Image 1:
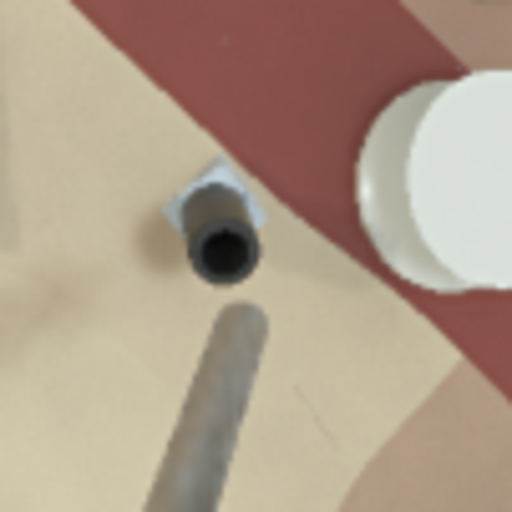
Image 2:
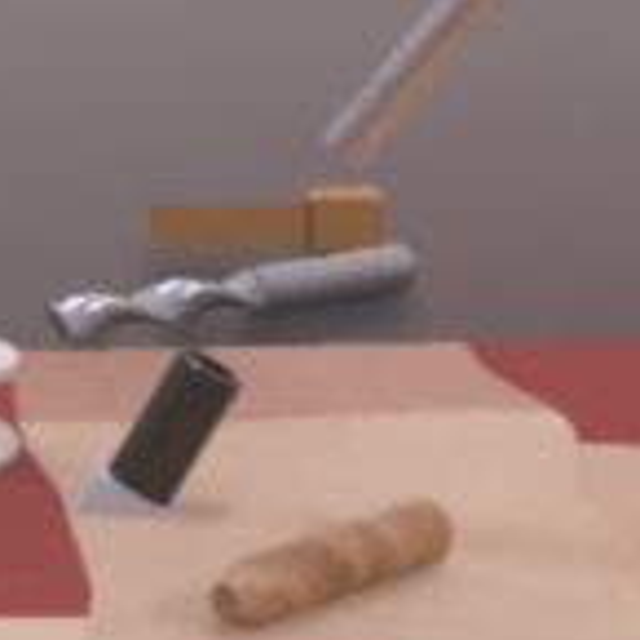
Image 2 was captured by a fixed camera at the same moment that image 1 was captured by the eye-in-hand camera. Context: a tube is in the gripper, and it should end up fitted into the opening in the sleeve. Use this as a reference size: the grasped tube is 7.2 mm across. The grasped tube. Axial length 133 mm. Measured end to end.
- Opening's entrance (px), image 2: (212, 365)
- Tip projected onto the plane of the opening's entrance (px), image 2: (212, 367)
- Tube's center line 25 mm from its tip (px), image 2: (459, 15)
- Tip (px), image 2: (343, 151)
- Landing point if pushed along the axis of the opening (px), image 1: (219, 248)
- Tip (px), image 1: (241, 326)
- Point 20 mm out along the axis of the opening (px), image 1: (236, 294)
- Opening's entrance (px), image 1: (224, 253)
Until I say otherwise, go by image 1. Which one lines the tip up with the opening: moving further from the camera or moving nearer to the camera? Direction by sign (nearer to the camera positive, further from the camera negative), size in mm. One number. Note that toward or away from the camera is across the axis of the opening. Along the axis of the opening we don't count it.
-1
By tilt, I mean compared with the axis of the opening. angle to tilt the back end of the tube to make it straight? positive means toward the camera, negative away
-4°
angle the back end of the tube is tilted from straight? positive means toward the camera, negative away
+4°
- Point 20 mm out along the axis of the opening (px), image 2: (283, 246)
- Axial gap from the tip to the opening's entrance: 36 mm
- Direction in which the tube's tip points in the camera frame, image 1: [0.27, -0.35, 0.90]
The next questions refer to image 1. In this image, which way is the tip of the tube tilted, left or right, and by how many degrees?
Right, 11 degrees
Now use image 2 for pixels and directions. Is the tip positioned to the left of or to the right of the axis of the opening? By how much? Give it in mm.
0 mm
